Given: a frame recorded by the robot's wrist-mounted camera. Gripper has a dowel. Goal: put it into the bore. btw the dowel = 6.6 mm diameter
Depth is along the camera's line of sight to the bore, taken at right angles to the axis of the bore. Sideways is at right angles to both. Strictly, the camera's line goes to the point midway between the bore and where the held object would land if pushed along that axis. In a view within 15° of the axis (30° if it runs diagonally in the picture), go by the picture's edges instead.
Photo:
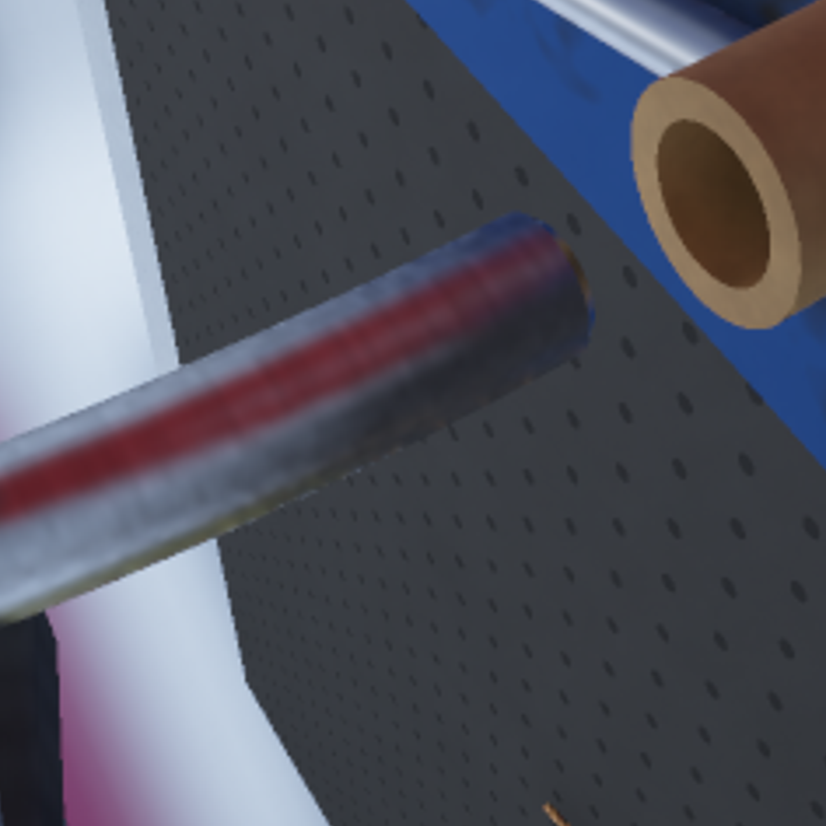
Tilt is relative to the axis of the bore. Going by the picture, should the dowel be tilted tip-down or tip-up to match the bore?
tip-down
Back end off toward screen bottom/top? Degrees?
Toward screen bottom, 2°
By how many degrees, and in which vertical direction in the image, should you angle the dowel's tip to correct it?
2° down
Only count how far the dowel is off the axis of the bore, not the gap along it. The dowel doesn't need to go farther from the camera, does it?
No, it doesn't.
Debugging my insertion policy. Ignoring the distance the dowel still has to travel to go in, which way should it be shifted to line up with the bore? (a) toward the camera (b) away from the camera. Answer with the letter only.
a
